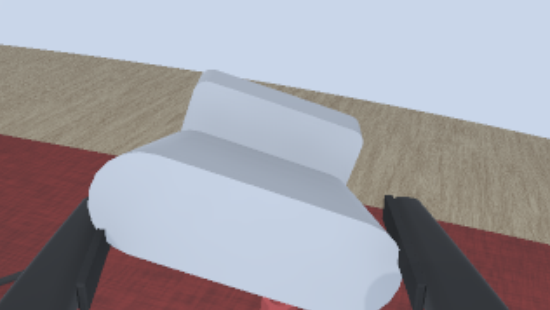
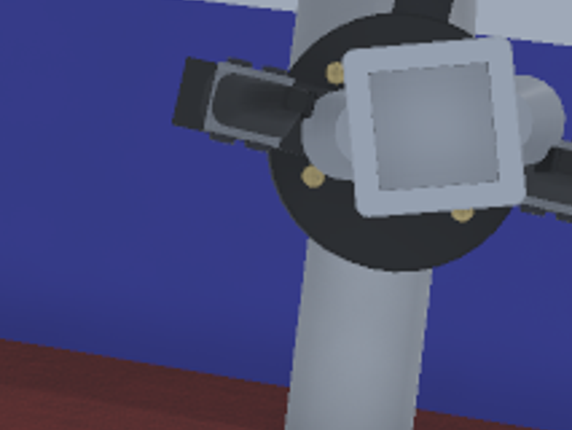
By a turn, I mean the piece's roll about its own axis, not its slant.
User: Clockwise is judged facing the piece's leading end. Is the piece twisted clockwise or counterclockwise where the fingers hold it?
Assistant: Counterclockwise

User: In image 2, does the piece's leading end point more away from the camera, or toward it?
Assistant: Toward

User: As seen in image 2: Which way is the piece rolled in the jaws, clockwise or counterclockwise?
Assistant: Counterclockwise

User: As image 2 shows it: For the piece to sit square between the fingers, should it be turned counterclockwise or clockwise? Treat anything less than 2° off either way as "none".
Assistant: Clockwise
